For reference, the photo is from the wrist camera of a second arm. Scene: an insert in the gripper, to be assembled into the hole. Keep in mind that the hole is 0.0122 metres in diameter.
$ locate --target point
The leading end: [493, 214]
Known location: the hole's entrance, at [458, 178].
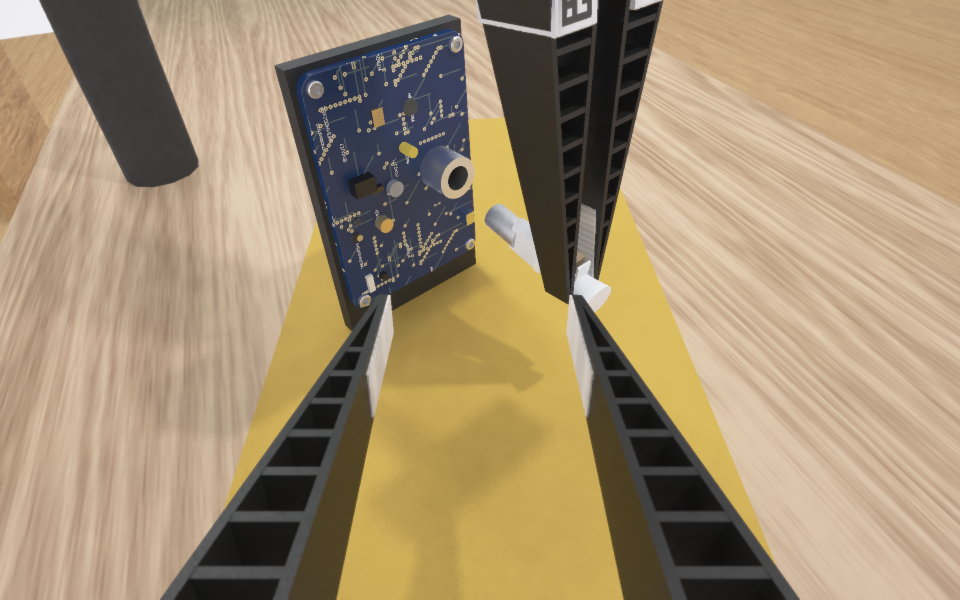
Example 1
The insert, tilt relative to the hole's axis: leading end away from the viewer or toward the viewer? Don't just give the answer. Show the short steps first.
If it were straight, the insert would be seen about 50° from end-on
It's seen about 58° from end-on
Its back end leans 58 - 50 = 8° away from the viewer, so its leading end points toward the viewer
=> toward

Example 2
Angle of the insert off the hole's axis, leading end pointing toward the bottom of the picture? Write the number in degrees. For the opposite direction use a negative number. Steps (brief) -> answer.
Leading end at [493, 214]
50 mm back along its center line: [572, 279]
If it were straight, that would be at [575, 262]
The difference has a component of 16.8 px toward the bottom of the picture
At about 2.44 px/mm, that's 16.8 / 2.44 = 6.9 mm
Its back end leans asin(6.9 / 50) = 8° that way, so its leading end points toward the top of the picture
=> -8

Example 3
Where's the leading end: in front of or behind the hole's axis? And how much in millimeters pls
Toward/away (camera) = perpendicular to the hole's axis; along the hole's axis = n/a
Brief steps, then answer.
Leading end at [493, 214], hole at [458, 178]
Gap along the axis ≈ 26.6 mm
Pushed straight in, it lands at [457, 192]
Its miss has a component of 6.5 px away from the viewer
Scale that way ≈ 1.46 px/mm
Offset = 6.5 / 1.46 = 4.5 mm
=> 4.5 mm behind

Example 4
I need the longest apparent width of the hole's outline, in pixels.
26

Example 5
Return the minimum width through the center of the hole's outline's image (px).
18

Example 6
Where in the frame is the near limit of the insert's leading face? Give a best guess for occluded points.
[487, 211]

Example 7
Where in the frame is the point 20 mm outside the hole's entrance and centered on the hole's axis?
[485, 193]

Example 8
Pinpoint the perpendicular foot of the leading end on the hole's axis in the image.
[495, 199]

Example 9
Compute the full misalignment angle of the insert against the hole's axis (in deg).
11
